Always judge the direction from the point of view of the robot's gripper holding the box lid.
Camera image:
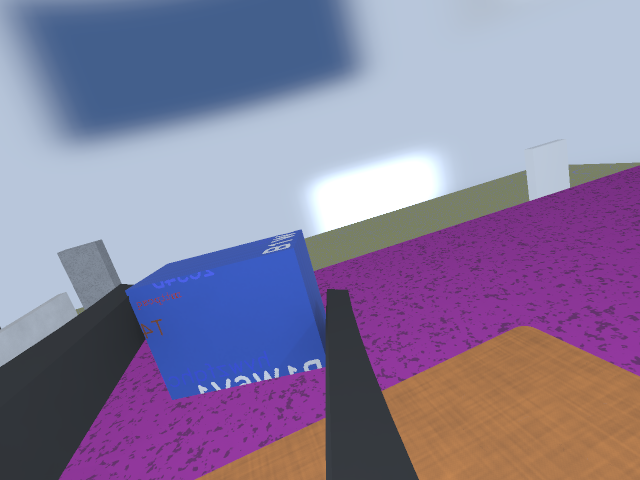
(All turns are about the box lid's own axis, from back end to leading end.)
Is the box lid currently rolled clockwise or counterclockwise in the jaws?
counterclockwise
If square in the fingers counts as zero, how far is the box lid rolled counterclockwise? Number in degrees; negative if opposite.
16
